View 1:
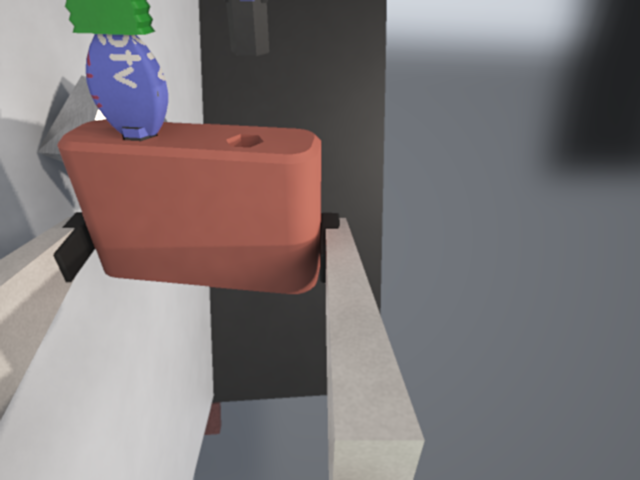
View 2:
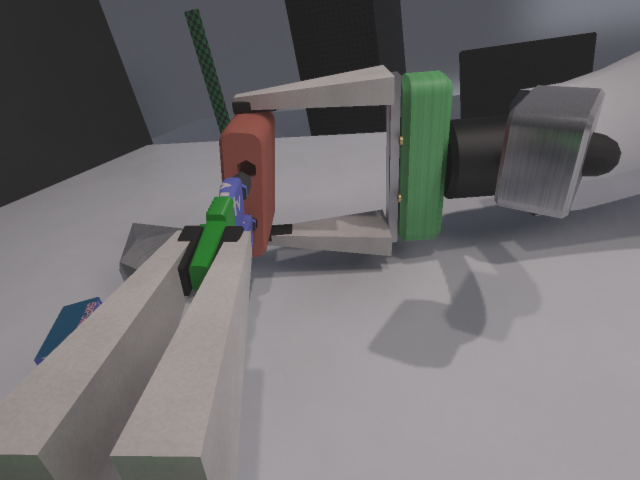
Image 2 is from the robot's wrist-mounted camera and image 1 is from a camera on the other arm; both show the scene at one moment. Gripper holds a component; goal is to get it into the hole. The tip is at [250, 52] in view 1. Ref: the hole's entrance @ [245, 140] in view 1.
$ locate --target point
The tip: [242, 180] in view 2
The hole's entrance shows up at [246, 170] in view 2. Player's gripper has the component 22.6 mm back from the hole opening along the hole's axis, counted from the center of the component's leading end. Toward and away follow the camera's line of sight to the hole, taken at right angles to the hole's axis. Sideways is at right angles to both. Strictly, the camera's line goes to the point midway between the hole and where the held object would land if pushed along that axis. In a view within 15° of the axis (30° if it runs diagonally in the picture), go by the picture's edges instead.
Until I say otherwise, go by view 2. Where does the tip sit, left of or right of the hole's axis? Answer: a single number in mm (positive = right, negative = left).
0.2
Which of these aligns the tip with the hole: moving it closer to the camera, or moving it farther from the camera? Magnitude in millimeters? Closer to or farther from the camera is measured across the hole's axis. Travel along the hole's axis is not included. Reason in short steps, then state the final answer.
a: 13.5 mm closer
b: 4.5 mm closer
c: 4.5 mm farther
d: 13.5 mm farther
View 2: tip at [242, 180], hole at [246, 170]
View 1: tip at [250, 52], hole at [245, 140]
Let g be the gap along the axis, d the offset away from view 2's camera, and s the offset to the right in view 2
s ≈ 0.2 mm
In view 2 it looks 5.0 mm out along the axis: 0.4 g + 0.91 d = 5.0
In view 1 it looks 20.0 mm out along the axis: 0.93 g + 0.24 d - 0.27 s = 20.0
Solving: g = 22.7 mm, d = -4.5 mm
Final answer: c
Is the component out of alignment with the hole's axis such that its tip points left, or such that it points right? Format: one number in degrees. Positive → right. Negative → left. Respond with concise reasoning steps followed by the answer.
Tip at [242, 180]
50 mm back along its center line: [217, 239]
If it were straight, that would be at [217, 239]
The difference has a component of 0.0 px right
At about 3.05 px/mm, that's 0.0 / 3.05 = 0.0 mm
Its rear end leans asin(0.0 / 50) = 0° that way
Final answer: 0
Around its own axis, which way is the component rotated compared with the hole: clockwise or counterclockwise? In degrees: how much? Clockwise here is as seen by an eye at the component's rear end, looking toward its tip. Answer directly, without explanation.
Counterclockwise, 3°
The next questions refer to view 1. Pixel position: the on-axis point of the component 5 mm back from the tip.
[248, 29]
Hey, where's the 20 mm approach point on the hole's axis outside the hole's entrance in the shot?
[237, 62]
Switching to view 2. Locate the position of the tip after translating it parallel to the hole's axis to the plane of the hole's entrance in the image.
[250, 162]
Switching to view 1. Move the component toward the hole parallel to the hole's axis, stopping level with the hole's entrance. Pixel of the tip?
[257, 144]
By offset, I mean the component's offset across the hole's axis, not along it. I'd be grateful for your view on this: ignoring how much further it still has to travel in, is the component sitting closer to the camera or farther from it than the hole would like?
closer
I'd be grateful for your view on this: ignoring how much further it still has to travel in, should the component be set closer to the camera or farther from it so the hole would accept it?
farther
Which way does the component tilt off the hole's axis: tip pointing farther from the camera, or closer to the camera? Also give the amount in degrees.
0°
